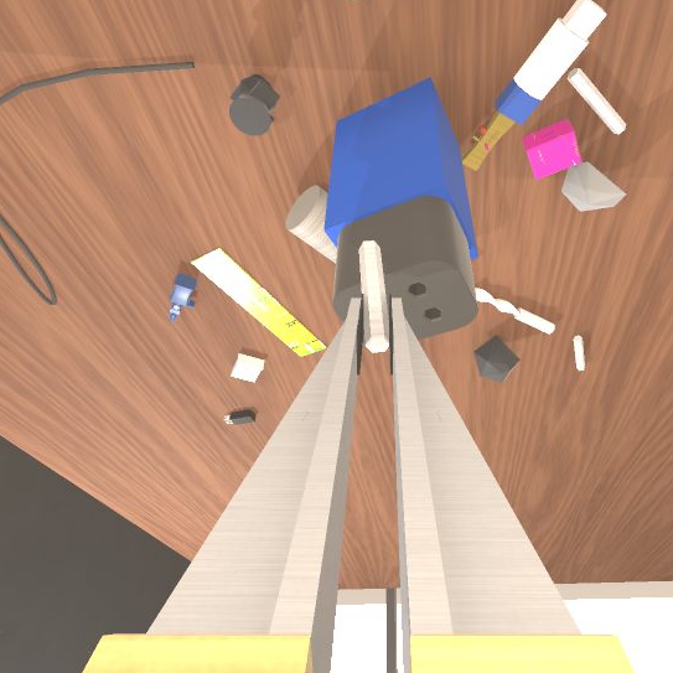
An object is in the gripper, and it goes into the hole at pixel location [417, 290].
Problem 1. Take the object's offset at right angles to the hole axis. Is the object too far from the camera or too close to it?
Too close to the camera, by 23.0 mm.
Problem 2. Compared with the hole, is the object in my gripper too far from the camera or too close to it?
It's too close to the camera.
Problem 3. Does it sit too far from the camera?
No.
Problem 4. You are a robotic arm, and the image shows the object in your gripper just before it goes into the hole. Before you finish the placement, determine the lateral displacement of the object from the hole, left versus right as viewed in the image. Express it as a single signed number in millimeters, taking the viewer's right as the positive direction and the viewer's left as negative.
-16.5 mm
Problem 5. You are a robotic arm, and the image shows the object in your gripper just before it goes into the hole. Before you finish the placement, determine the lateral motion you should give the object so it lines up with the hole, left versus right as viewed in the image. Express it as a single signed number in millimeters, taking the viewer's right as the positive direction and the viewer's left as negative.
+16.5 mm
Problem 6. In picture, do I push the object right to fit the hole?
Yes
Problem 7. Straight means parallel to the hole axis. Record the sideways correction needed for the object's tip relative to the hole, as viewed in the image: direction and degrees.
Right, 4°
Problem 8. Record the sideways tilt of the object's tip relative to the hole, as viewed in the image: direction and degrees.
Left, 4°
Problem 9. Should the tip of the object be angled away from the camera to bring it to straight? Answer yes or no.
no
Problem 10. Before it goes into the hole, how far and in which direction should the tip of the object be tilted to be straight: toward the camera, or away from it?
7° toward the camera
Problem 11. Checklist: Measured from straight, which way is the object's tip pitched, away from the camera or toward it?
The tip is pitched 7° away from the camera.
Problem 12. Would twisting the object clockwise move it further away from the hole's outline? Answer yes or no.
Yes
